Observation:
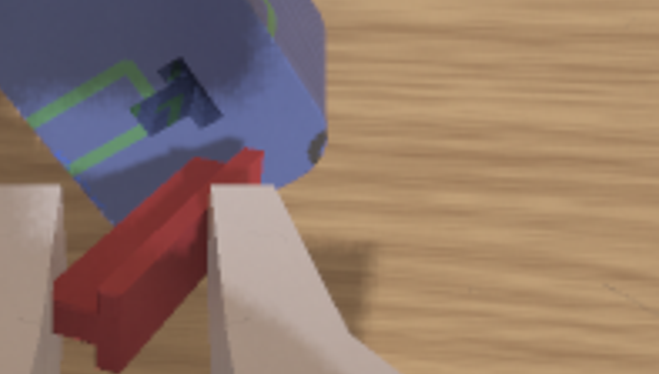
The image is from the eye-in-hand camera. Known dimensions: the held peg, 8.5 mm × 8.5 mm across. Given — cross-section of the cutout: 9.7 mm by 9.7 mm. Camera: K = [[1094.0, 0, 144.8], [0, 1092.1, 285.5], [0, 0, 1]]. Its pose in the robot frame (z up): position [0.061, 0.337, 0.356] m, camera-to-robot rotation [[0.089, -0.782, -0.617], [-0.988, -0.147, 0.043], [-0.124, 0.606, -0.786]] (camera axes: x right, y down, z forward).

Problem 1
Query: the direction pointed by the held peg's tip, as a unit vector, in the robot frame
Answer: [-0.13, -0.31, -0.94]

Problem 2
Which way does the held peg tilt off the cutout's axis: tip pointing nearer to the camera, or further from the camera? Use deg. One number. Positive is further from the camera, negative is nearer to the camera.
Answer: 7

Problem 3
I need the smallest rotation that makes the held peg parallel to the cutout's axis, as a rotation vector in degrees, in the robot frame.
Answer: [18, -8, 0]

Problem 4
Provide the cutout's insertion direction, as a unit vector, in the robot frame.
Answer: [0.00, 0.00, -1.00]

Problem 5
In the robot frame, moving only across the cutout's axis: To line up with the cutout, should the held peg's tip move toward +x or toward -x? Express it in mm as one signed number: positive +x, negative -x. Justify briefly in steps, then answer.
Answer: Move to the right ≈ -8.4 mm, along [-0.03, -1.00, 0.00]
Move further from the camera ≈ -3.0 mm, along [-1.00, 0.03, 0.00]
x: -8.4 × -0.03 + -3.0 × -1.0 = 3.3 mm
Answer: 3.3

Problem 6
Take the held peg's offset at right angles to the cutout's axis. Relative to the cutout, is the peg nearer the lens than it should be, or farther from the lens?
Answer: Farther

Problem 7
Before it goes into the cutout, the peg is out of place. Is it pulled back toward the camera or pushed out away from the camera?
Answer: Pushed out

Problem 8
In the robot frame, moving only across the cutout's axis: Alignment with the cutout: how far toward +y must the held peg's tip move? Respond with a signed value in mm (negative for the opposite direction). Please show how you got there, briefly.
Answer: Move to the right ≈ -8.4 mm, along [-0.03, -1.00, 0.00]
Move further from the camera ≈ -3.0 mm, along [-1.00, 0.03, 0.00]
y: -8.4 × -1.0 + -3.0 × 0.03 = 8.3 mm
Answer: 8.3

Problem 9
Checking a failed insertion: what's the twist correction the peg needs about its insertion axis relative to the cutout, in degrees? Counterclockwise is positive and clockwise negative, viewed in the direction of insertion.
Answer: 35°

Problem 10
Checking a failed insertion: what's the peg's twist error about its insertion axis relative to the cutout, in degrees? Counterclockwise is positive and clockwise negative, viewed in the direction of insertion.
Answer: -35°
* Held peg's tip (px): x=227, y=176
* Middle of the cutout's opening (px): x=170, y=105
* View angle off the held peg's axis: 29°

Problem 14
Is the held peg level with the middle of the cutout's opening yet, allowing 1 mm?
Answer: No
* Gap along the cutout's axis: 9.5 mm
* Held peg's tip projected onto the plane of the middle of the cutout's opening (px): x=232, y=136
